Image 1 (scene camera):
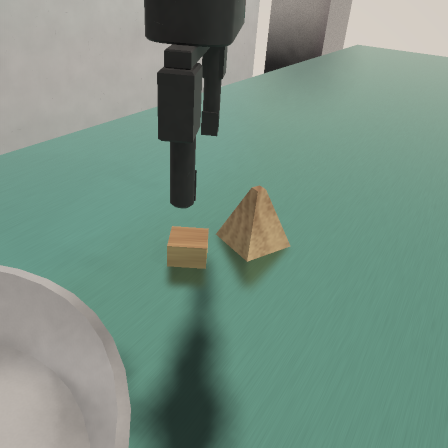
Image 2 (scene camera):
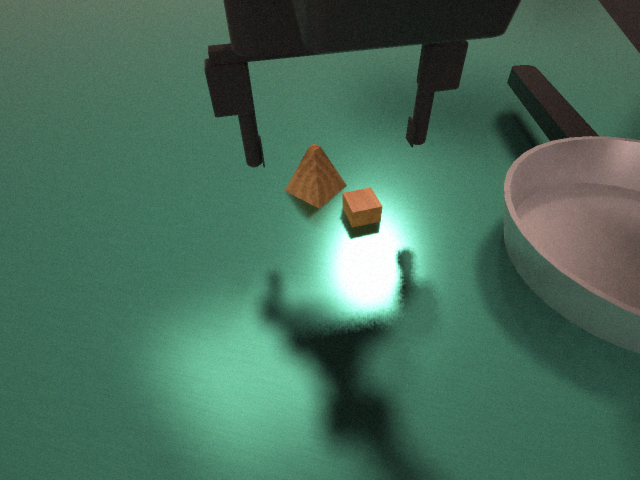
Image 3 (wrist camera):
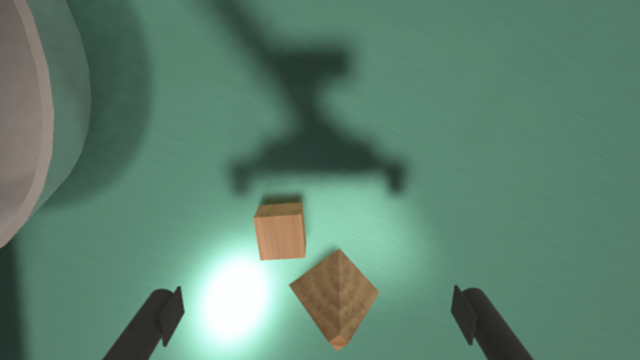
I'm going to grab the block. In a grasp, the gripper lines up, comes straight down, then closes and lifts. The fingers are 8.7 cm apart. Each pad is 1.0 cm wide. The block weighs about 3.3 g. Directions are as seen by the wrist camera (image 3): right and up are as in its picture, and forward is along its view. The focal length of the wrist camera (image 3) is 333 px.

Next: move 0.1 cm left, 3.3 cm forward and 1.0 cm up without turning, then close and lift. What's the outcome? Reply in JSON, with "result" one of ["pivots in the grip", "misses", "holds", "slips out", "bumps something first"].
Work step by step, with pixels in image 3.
Open fingertips: (212, 246) and (418, 246)
Their height above the table: 1.6 cm
Way in: clear.
Between the pads: nothing. They close 0.3 cm short of it.
Answer: {"result": "misses"}

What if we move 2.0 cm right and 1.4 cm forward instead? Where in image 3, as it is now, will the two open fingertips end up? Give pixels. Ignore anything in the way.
(253, 285) and (490, 284)

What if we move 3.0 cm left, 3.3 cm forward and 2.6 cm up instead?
(143, 210) and (349, 210)
